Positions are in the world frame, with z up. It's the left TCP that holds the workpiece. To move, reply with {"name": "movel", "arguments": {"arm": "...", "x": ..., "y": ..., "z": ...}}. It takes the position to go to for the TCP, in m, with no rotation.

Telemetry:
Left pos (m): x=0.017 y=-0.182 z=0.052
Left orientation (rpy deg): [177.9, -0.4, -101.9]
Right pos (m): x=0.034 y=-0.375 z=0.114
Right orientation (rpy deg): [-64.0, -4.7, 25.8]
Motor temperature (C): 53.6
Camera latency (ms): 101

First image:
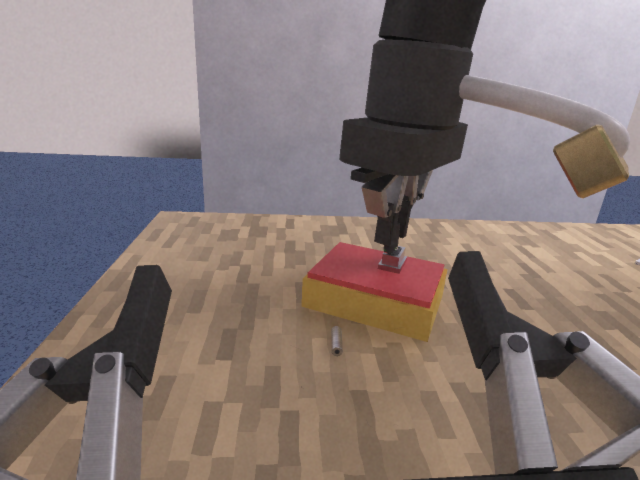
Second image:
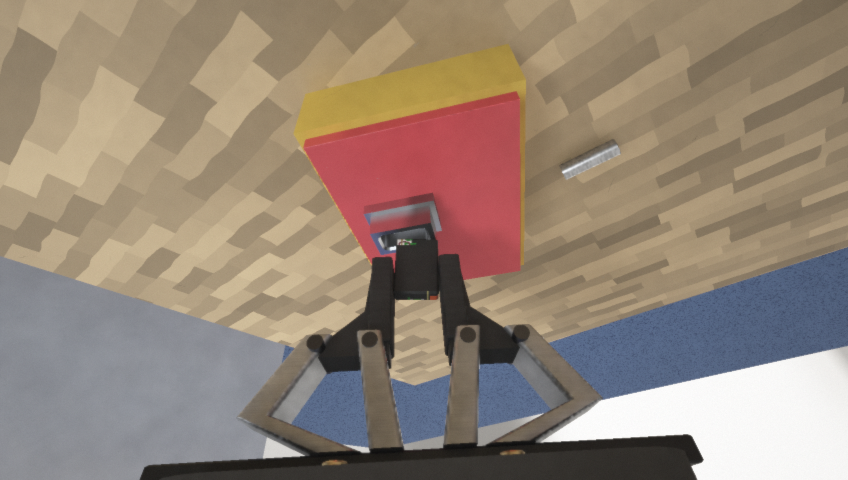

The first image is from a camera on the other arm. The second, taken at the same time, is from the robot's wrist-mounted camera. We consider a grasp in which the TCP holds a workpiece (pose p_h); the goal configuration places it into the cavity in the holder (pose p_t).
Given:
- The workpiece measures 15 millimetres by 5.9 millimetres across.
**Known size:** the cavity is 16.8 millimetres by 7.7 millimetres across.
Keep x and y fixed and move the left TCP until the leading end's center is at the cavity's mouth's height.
{"name": "movel", "arguments": {"arm": "left", "x": 0.017, "y": -0.182, "z": 0.051}}
